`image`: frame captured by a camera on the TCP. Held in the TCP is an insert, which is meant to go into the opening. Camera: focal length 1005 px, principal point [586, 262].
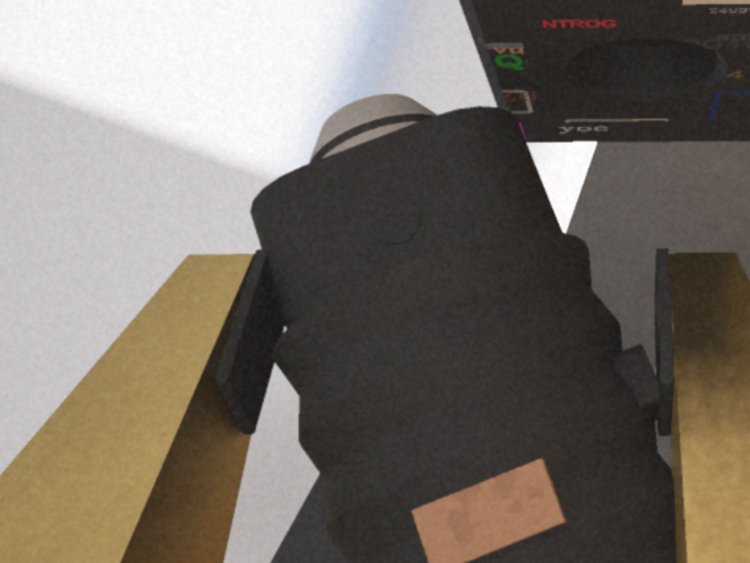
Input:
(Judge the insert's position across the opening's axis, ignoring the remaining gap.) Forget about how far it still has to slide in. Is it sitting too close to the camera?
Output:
No

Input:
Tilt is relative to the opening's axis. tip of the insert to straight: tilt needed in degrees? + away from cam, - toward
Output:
-9°

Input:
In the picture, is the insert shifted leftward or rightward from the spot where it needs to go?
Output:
It's shifted leftward.

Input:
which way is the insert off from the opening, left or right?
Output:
left

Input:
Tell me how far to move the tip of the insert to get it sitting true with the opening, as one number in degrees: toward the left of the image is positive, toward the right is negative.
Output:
-21°

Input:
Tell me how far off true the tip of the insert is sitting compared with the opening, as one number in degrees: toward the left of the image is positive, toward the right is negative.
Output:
21°

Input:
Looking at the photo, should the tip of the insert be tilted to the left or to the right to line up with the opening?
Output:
To the right.
